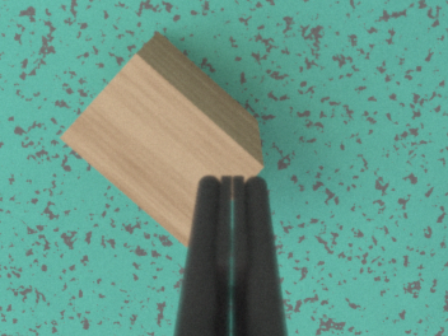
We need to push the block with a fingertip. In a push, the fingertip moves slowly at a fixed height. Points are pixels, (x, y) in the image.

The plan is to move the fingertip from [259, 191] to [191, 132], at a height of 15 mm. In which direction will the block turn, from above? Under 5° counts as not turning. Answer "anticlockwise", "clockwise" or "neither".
neither
